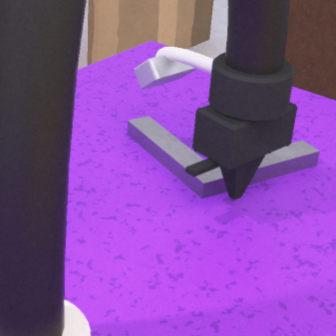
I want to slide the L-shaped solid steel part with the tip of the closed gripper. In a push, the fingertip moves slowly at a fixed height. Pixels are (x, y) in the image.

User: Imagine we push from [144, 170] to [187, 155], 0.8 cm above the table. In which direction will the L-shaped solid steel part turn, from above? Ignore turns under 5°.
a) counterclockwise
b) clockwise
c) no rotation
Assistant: b
